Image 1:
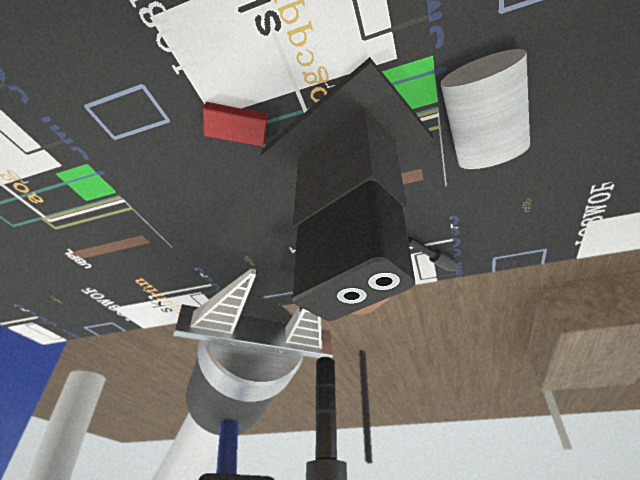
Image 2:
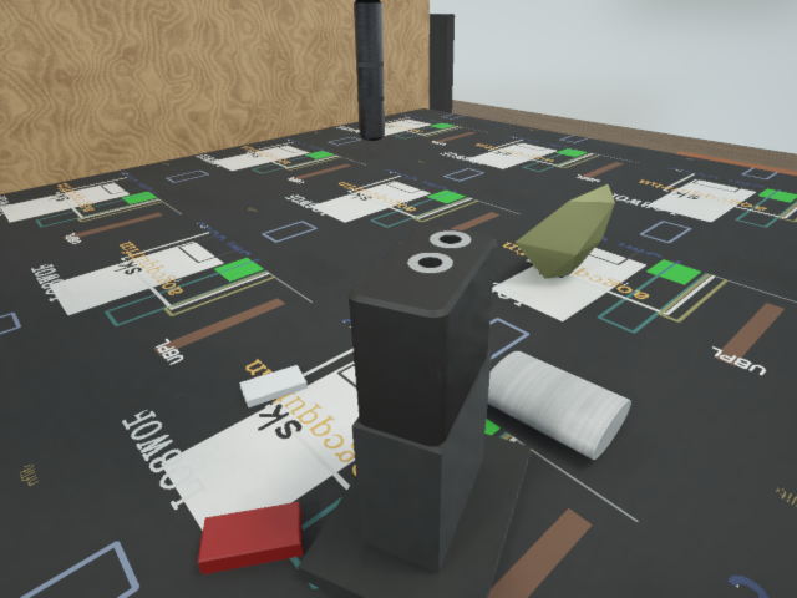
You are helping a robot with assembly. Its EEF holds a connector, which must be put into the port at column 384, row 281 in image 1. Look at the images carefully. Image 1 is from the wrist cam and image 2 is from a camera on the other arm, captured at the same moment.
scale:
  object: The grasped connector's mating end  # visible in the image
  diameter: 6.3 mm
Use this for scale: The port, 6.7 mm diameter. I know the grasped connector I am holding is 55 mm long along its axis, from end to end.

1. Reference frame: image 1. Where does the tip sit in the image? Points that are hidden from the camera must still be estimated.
(325, 359)
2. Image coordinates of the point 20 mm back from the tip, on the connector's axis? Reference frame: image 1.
(325, 424)
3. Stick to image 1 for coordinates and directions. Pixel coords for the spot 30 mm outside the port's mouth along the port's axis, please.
(392, 356)
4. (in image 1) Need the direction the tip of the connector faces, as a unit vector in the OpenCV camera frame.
[0.00, -0.78, 0.63]
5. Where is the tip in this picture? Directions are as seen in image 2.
(372, 138)
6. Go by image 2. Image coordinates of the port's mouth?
(450, 239)
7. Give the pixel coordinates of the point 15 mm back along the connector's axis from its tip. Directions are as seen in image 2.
(370, 72)
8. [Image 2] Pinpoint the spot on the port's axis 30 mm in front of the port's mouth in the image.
(453, 134)
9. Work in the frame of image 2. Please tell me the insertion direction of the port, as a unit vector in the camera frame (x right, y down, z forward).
[0.02, 0.86, 0.51]
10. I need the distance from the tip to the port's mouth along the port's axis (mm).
31.4
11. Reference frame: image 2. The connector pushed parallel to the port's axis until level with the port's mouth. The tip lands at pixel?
(377, 253)
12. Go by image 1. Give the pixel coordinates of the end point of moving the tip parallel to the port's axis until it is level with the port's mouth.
(326, 280)
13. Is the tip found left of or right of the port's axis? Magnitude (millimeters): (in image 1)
22.3 mm left
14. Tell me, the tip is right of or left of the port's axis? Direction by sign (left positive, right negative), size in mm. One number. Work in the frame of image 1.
22.3
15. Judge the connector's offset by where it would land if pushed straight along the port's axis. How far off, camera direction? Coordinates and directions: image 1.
2.7 mm too close to the camera.
